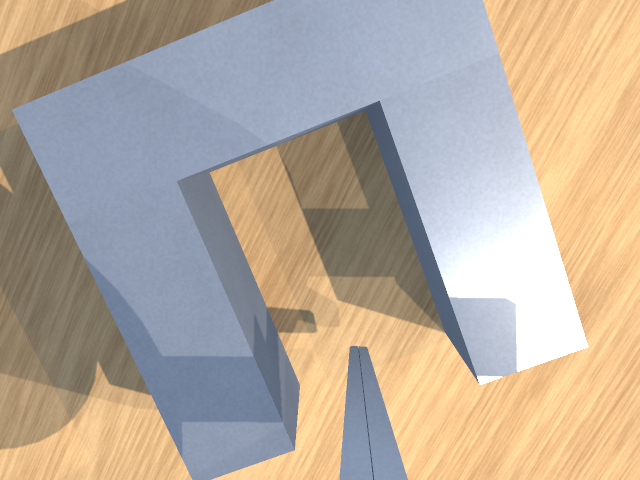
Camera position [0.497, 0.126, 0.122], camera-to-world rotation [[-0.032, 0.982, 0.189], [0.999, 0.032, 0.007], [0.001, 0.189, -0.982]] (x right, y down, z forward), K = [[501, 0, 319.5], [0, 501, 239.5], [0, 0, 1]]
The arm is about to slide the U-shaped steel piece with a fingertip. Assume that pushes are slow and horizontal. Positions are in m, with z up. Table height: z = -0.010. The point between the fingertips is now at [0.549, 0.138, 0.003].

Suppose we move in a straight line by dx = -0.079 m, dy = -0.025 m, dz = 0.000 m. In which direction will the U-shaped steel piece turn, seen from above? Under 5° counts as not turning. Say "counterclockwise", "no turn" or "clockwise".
no turn

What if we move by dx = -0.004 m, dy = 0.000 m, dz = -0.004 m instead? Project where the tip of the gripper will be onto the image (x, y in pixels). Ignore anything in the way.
[357, 331]

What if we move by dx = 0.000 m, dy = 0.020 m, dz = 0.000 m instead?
[438, 357]

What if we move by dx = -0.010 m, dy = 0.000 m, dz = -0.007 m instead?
[357, 305]
